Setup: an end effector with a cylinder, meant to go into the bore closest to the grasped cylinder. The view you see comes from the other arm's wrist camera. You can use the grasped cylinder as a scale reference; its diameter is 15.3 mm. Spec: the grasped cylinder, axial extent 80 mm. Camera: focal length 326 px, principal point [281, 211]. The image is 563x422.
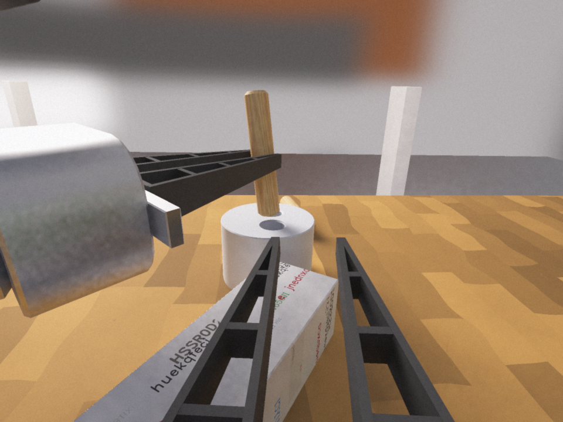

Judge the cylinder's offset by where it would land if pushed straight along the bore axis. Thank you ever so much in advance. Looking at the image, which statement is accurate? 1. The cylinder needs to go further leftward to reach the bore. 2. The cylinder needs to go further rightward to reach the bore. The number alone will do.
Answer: 2
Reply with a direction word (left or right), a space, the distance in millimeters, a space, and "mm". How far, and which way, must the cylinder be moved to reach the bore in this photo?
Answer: right 2.6 mm
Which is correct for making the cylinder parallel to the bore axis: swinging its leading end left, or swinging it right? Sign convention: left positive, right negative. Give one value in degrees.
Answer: +6.7
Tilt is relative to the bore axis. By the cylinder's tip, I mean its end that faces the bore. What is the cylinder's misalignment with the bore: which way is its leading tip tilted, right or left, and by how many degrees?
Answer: Right, 6.7 degrees
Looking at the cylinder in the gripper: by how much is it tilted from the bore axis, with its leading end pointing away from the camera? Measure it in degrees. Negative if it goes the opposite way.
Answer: -6.3
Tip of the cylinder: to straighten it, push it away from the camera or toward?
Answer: Away
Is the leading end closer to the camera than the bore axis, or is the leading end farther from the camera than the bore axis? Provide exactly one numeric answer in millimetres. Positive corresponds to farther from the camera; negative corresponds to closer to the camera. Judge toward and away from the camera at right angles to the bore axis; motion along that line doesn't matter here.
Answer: +5.3
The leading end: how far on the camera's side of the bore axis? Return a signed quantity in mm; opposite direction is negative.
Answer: -5.3
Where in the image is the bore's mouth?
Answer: [272, 224]
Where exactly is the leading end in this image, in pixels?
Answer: [269, 214]
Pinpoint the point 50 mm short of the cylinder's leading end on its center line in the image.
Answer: [261, 140]
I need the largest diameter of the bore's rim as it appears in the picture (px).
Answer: 24 px
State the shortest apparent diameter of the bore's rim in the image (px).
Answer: 10 px
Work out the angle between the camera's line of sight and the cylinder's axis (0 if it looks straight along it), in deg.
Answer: 74.6°
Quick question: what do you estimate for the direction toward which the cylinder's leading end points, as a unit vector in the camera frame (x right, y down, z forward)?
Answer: [0.09, 0.96, 0.26]
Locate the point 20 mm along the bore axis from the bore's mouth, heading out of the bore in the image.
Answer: [273, 197]
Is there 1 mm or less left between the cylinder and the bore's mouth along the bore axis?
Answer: no
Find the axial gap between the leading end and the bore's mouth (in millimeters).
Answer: 5.6 mm
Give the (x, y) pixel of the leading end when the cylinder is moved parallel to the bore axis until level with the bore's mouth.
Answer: [268, 221]
